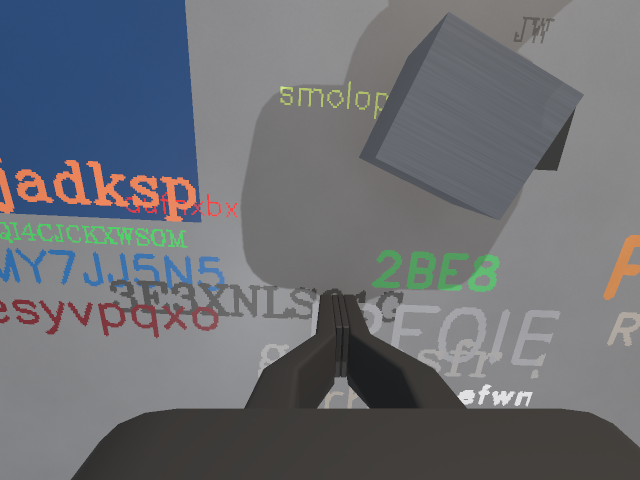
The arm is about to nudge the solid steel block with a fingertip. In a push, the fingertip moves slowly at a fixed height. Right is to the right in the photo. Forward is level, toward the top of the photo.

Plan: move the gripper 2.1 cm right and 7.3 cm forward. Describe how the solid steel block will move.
It slides, and turns clockwise by about 25° (seen from above).

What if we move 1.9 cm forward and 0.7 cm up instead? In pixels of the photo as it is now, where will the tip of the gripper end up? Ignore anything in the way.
(338, 285)

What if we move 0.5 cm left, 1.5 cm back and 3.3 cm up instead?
(327, 406)

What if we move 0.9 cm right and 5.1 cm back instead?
(352, 405)
